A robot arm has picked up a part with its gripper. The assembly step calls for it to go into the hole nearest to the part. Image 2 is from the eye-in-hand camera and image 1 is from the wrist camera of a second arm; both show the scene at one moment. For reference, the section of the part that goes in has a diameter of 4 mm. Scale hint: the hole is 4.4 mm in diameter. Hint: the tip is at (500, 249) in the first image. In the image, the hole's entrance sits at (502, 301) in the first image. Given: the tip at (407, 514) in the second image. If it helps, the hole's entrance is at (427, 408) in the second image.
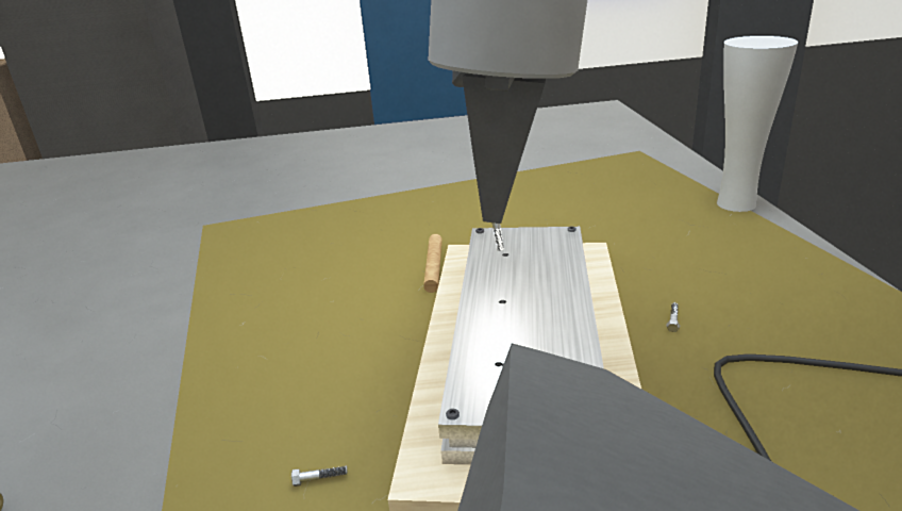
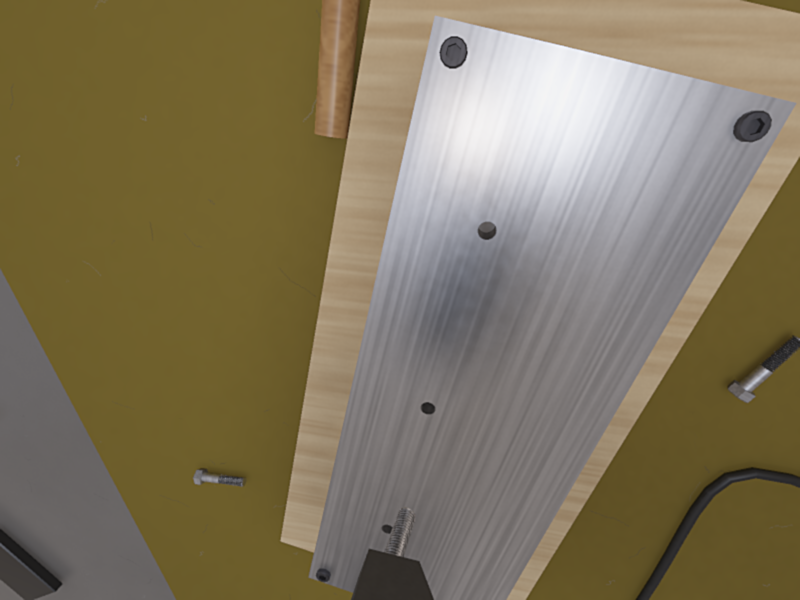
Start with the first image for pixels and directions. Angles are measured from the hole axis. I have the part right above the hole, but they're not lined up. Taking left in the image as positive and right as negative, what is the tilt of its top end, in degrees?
7°
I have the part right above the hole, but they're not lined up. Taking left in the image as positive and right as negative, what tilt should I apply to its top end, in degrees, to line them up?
-7°
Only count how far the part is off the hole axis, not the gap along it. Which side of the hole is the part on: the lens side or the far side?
the lens side
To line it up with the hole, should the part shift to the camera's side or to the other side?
the other side
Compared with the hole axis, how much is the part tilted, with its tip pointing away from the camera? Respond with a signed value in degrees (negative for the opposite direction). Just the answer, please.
-4
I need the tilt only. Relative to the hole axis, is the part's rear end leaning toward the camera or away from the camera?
away
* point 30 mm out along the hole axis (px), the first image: (500, 252)
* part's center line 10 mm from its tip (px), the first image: (497, 231)
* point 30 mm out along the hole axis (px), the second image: (412, 492)
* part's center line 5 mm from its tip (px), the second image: (401, 533)
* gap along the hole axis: 33 mm
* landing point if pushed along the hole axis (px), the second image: (425, 416)
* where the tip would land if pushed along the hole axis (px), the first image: (502, 305)
